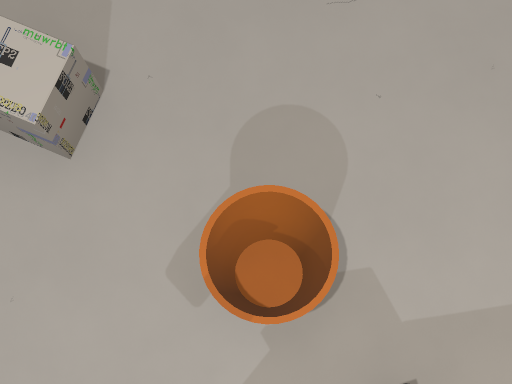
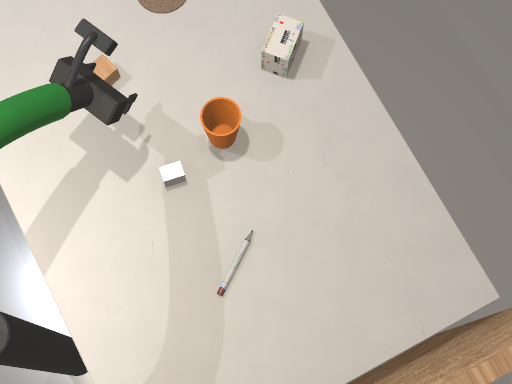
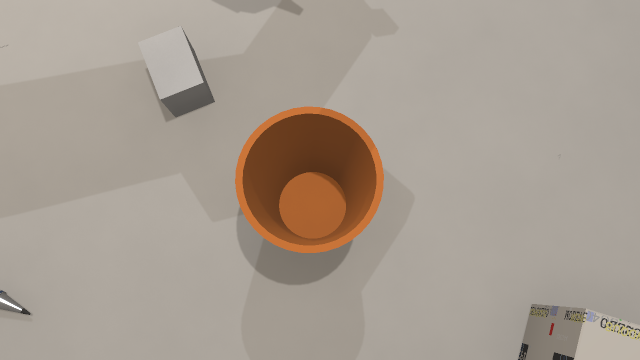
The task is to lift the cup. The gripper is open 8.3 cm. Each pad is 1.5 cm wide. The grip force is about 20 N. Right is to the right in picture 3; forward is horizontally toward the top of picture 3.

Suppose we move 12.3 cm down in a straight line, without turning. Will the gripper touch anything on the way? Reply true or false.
false
